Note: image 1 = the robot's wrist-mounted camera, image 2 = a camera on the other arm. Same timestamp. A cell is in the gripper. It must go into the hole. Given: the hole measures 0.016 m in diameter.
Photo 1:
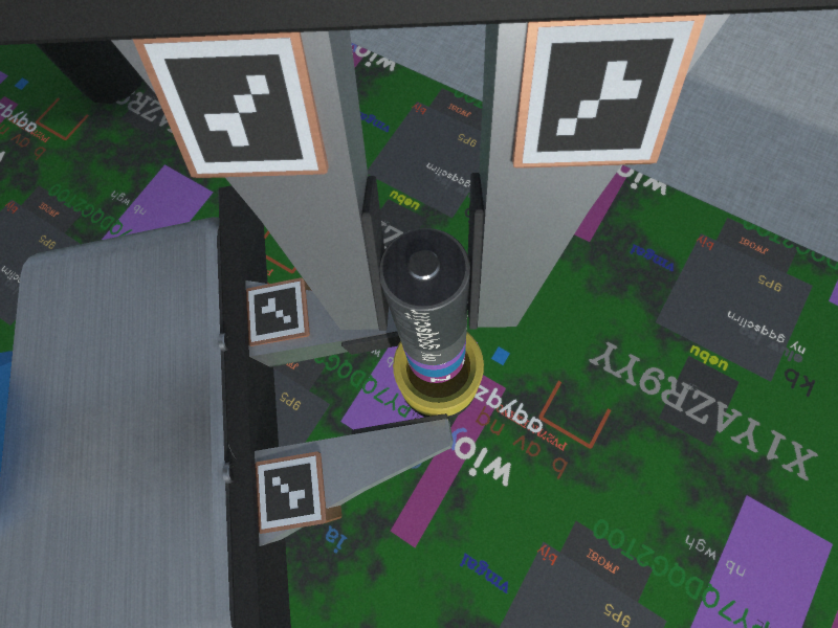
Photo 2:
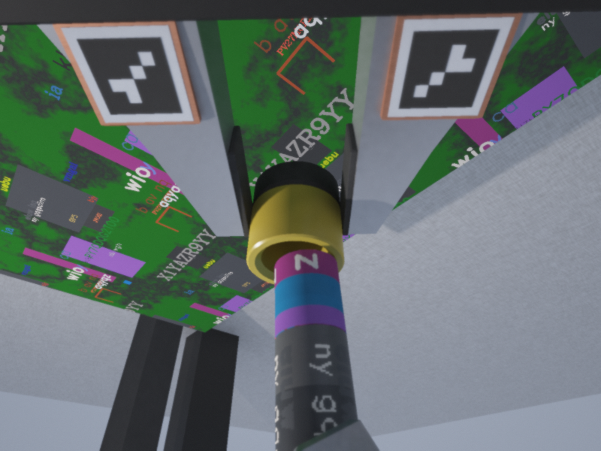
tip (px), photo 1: (436, 354)
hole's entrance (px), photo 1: (438, 364)
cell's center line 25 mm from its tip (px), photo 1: (431, 321)
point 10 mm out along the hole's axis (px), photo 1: (437, 355)
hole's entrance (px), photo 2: (295, 264)
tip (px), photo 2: (306, 266)
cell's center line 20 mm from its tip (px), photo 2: (311, 353)
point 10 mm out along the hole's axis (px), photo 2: (294, 304)
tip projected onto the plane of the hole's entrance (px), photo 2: (306, 264)
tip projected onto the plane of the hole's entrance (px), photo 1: (436, 355)
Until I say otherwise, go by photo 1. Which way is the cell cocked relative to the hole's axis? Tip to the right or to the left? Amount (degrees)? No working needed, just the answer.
1° right
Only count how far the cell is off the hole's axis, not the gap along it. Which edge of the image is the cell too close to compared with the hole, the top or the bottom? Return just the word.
top
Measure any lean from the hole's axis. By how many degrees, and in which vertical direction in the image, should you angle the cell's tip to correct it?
3° up
